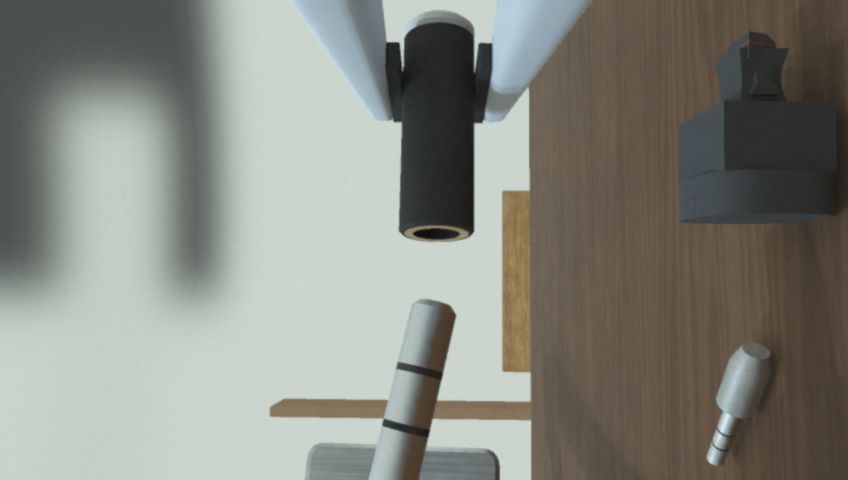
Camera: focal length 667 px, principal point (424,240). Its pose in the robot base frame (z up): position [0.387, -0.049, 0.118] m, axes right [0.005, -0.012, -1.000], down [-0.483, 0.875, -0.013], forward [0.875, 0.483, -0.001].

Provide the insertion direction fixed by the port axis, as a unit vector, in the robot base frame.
[0.68, -0.73, -0.01]
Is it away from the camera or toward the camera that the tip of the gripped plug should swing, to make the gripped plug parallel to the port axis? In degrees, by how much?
0°
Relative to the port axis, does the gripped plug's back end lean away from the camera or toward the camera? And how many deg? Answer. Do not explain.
0°
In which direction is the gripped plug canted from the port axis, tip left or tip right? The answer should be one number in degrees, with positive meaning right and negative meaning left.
12
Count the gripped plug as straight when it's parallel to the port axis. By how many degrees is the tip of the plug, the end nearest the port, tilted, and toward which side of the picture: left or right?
12° to the right
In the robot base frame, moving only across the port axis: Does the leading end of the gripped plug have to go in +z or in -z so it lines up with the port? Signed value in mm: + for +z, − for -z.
0.0
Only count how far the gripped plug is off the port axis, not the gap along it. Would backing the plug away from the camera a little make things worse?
No
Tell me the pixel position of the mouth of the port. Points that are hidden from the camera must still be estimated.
(436,233)
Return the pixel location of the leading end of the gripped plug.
(435,303)
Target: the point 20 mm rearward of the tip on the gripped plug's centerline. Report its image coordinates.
(400,450)
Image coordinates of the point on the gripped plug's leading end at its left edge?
(420,299)
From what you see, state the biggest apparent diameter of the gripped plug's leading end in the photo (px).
32 px
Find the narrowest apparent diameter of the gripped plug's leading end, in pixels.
5 px
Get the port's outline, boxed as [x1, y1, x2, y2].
[412, 227, 460, 239]
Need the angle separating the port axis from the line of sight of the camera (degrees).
76°
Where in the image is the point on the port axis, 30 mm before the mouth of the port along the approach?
(433,450)
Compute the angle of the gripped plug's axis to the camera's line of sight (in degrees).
82°
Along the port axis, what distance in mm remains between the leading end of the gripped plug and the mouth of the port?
10.5 mm
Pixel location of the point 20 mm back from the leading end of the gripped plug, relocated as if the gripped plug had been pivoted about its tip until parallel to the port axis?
(433,455)
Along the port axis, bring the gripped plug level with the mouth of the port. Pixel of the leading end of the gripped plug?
(436,229)
